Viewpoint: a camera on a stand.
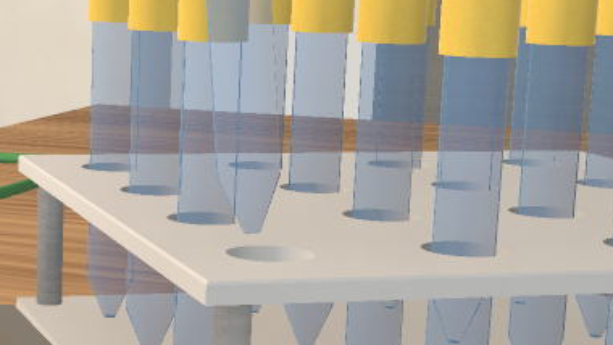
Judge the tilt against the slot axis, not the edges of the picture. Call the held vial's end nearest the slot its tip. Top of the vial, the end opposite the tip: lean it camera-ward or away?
Camera-ward
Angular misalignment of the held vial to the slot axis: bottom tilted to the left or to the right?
right
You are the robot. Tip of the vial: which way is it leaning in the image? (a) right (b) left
a
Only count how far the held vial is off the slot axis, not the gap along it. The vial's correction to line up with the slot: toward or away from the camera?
Toward
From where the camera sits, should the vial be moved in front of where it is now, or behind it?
in front
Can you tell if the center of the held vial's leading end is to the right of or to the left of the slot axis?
left
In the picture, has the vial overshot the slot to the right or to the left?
It has overshot to the left.
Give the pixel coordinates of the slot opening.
(269, 253)
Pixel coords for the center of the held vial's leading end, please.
(252, 232)
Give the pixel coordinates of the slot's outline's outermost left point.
(225, 251)
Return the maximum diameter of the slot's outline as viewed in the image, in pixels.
88 px
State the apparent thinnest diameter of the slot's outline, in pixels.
16 px
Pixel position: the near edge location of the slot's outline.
(269, 261)
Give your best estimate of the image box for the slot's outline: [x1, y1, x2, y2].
[225, 245, 314, 262]
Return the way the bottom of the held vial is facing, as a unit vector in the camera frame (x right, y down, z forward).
[0.06, 0.99, 0.09]
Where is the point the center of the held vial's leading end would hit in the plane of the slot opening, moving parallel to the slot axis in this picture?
(251, 248)
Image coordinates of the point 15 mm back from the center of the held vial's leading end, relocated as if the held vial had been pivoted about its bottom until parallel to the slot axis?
(256, 124)
